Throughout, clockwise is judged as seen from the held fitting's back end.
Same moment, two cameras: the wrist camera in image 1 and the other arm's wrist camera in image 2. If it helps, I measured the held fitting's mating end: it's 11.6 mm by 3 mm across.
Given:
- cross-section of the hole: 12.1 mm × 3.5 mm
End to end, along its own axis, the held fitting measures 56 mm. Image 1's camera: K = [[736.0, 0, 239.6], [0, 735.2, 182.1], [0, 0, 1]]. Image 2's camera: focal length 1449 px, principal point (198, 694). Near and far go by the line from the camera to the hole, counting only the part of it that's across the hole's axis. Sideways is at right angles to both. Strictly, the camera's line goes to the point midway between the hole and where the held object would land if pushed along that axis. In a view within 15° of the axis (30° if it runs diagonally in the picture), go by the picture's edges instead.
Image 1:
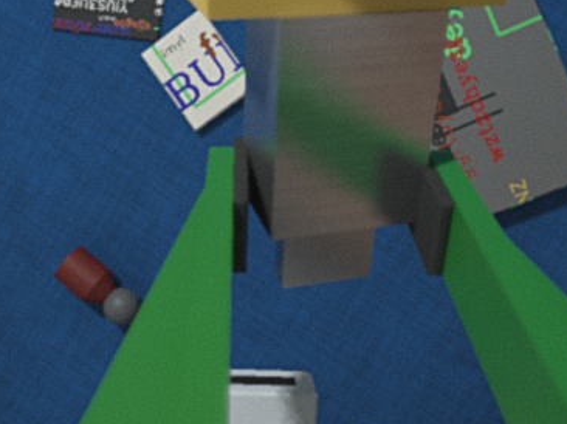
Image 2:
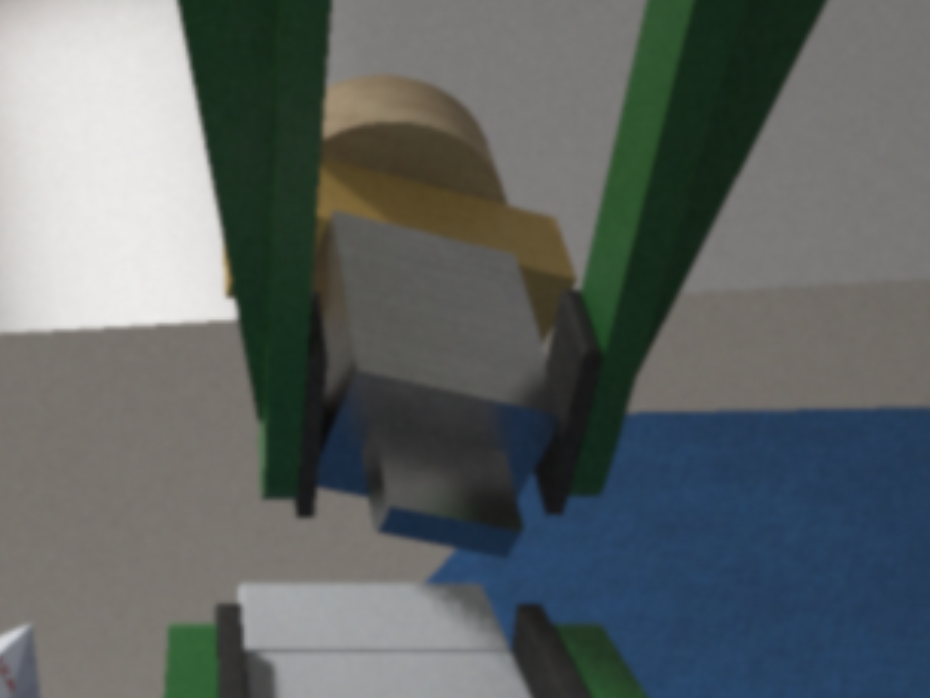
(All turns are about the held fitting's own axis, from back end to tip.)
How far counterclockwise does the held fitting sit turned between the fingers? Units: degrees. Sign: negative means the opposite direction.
15

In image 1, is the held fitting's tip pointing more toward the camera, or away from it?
Away

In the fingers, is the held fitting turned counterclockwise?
Yes
